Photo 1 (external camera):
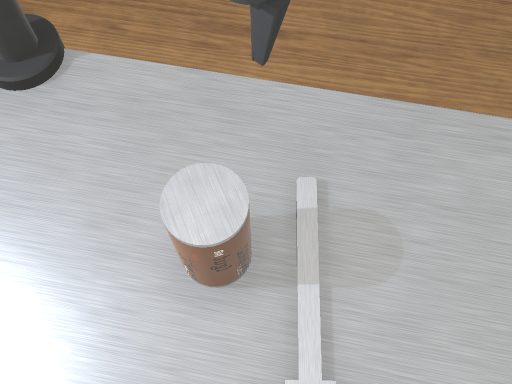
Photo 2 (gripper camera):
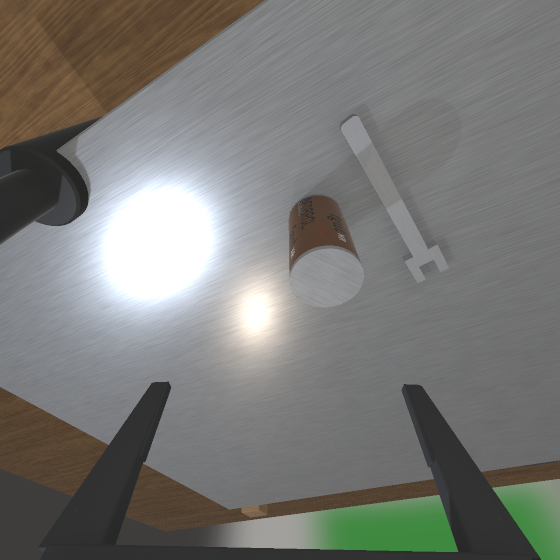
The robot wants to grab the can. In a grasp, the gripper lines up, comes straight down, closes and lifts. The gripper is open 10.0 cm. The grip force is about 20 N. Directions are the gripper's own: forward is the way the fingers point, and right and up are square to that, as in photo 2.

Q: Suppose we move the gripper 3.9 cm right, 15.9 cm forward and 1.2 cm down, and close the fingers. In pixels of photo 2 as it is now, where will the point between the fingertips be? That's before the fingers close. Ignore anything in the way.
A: [330, 233]

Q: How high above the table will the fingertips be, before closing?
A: 9.9 cm

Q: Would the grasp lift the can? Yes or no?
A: No

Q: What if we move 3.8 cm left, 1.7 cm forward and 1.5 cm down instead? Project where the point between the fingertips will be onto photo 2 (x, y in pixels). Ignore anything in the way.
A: [210, 371]

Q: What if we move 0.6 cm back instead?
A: [285, 398]

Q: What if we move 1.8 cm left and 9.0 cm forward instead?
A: [258, 266]

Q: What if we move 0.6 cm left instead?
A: [270, 385]
